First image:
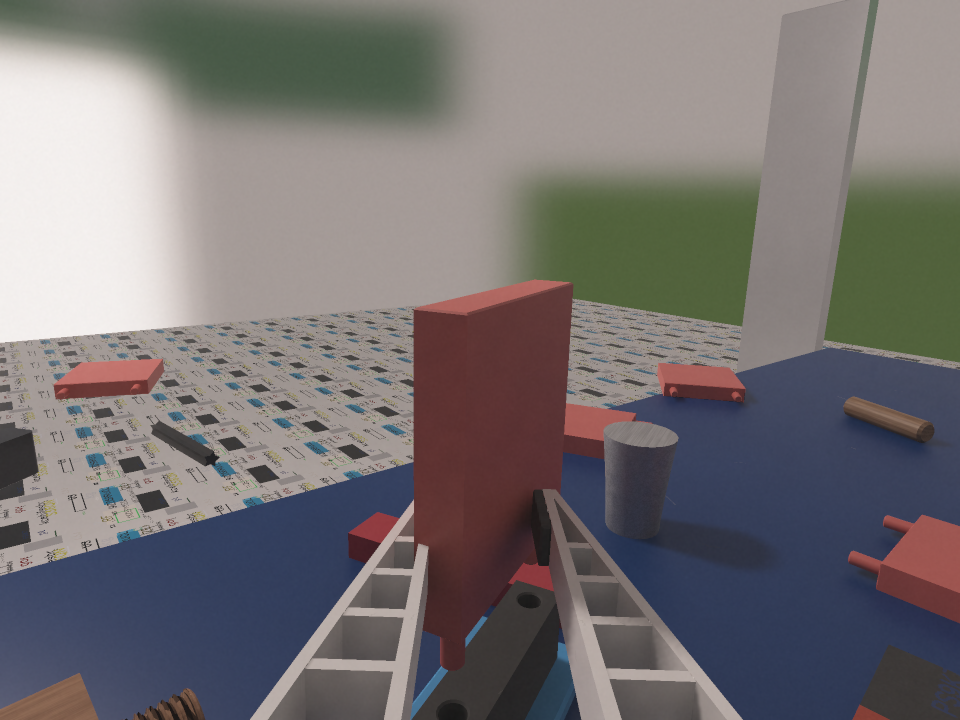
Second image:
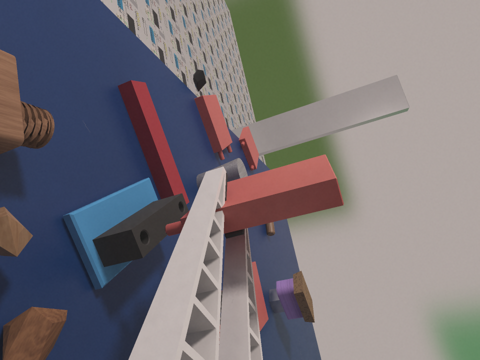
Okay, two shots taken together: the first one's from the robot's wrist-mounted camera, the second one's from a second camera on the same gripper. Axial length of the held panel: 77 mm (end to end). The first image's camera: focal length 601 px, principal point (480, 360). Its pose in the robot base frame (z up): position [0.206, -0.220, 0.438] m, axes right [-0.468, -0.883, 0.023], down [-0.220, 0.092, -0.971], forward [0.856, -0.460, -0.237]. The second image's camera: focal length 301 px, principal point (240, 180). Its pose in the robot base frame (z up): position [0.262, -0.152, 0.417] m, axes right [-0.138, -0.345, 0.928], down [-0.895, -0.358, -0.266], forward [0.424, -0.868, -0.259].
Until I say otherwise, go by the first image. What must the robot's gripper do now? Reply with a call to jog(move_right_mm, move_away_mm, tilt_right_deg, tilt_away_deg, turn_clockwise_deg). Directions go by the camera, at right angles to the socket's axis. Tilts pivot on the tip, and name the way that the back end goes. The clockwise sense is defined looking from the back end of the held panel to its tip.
jog(0.3, -0.4, 0, 0, 0)
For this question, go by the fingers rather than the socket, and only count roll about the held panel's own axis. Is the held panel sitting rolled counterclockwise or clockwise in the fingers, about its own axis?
Clockwise
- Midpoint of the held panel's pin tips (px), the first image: (496, 605)
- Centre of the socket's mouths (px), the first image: (496, 649)
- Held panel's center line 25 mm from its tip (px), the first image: (499, 512)
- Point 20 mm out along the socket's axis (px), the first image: (498, 577)
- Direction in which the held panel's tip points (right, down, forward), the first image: [-0.03, 0.97, 0.24]
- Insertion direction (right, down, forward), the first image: [-0.02, 0.97, 0.24]
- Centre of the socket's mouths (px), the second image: (165, 220)
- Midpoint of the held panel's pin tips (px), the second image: (185, 213)
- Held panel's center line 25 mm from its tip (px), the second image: (229, 202)
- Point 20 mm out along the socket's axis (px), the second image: (199, 211)
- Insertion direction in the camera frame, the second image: [-0.93, 0.27, 0.26]
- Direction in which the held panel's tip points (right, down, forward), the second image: [-0.93, 0.26, 0.26]
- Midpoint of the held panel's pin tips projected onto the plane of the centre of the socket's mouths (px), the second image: (165, 219)
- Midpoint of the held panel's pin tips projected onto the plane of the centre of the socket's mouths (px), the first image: (494, 647)
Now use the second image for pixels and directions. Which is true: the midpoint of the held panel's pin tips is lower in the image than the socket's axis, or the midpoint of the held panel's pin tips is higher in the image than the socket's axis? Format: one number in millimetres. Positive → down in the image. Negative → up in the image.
-1
